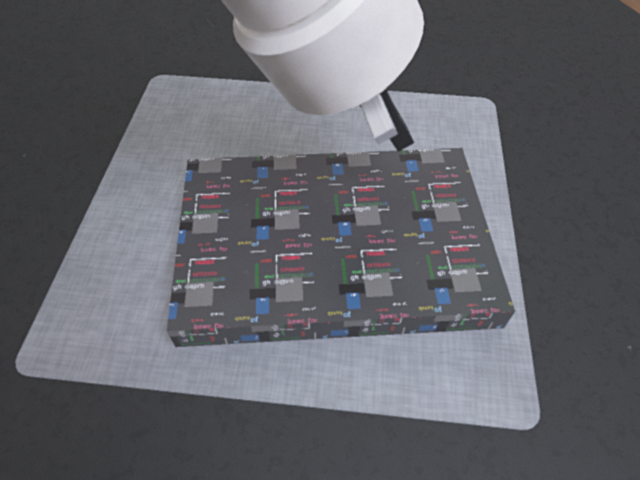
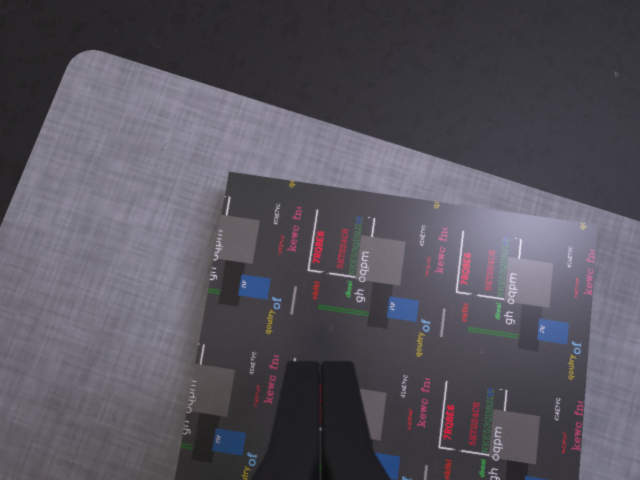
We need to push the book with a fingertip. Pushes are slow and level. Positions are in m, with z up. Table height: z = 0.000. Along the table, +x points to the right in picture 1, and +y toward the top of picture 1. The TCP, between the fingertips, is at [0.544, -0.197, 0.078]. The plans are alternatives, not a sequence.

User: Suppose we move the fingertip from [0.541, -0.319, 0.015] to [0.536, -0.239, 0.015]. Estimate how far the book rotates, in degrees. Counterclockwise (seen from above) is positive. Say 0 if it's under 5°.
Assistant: 17

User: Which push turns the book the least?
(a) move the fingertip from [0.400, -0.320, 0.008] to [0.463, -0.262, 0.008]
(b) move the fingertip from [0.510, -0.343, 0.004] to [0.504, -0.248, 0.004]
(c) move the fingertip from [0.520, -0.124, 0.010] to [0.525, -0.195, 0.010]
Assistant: (b)

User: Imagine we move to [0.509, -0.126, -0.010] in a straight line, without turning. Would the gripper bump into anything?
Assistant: Yes.
